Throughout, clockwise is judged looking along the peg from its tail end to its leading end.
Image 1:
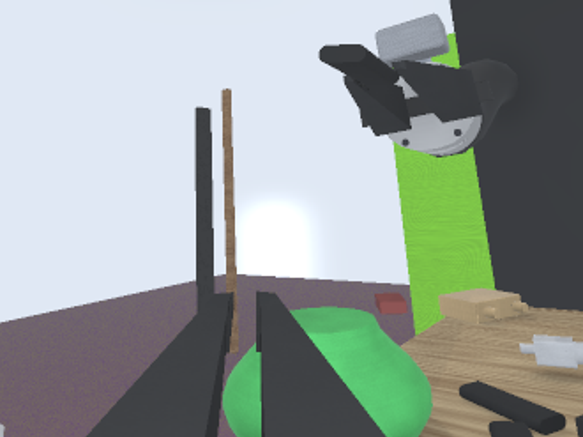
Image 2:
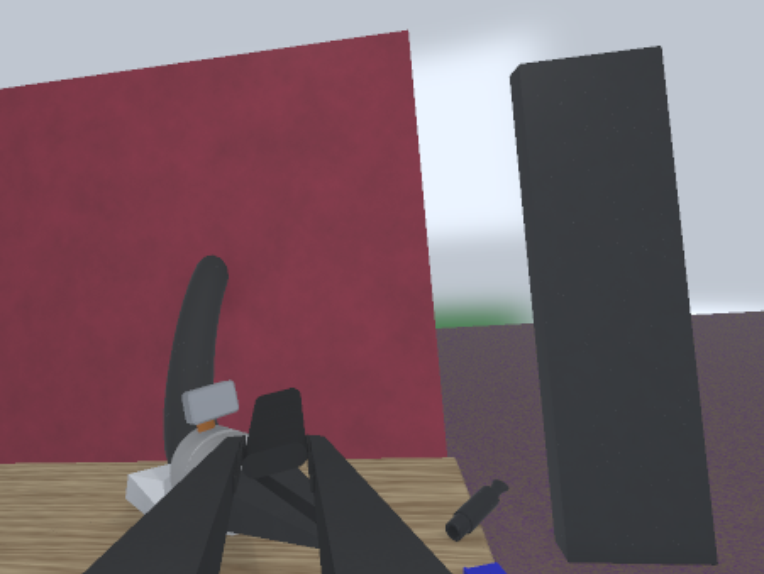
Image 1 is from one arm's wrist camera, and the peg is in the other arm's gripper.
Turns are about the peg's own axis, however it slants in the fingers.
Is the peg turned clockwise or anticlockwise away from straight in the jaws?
anticlockwise
